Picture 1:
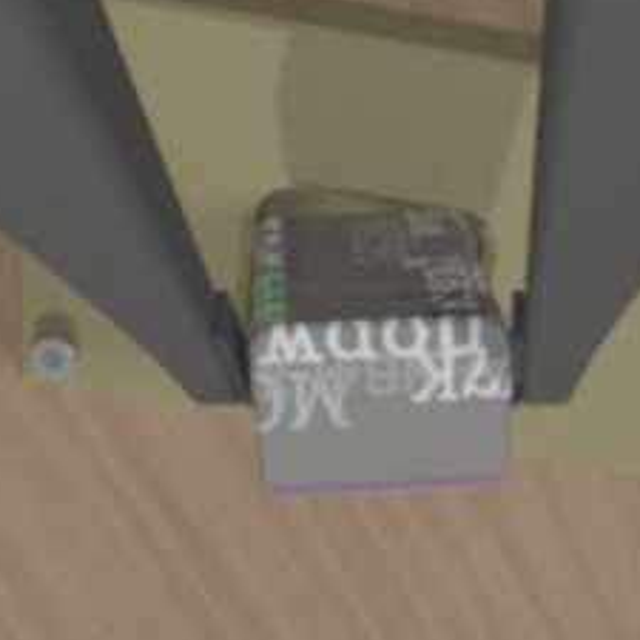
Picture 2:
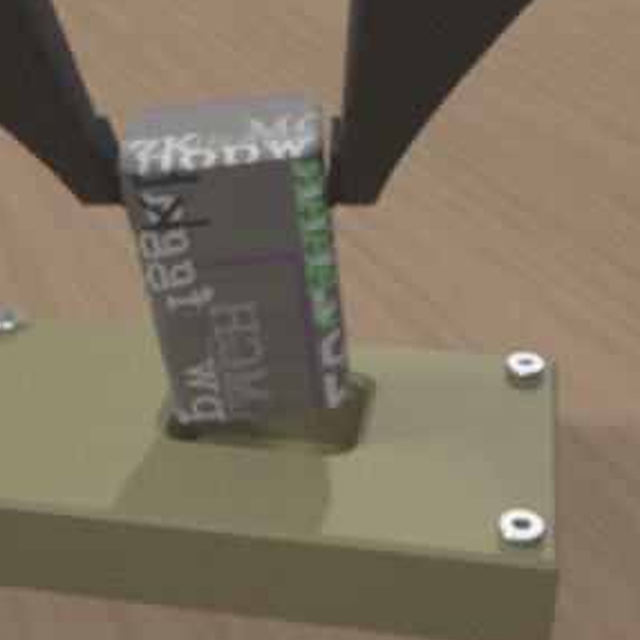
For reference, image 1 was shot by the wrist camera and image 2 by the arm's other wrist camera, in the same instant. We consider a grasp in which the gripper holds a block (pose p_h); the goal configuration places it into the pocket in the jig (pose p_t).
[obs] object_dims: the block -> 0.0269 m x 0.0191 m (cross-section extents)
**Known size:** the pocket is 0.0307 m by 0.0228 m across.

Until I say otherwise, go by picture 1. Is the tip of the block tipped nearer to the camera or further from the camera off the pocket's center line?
further

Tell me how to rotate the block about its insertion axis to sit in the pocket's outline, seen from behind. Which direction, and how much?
Clockwise, 10 degrees

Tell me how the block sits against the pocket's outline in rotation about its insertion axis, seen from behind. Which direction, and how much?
Counterclockwise, 10 degrees

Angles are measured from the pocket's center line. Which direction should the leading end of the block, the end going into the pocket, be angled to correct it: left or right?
right

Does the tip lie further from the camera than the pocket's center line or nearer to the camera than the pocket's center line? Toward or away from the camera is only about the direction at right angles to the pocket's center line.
nearer
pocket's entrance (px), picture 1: (363, 287)
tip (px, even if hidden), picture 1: (363, 285)
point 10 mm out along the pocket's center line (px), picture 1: (358, 318)
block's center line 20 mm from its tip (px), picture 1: (371, 336)
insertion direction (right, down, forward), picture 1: [0.00, -0.58, 0.81]
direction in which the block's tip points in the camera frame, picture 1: [-0.12, -0.49, 0.87]
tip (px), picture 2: (264, 380)
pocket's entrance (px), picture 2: (268, 403)
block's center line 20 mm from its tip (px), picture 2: (245, 274)
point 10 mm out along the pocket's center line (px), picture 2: (267, 350)
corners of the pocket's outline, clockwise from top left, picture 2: (194, 359), (371, 375), (352, 452), (157, 433)
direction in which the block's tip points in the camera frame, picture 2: [0.12, 0.79, 0.60]
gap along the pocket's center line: 6 mm
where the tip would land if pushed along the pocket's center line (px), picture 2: (265, 412)
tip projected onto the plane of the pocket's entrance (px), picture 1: (366, 267)

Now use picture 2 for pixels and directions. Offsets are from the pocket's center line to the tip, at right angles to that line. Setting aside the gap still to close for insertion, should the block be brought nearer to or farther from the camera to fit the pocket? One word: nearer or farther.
farther
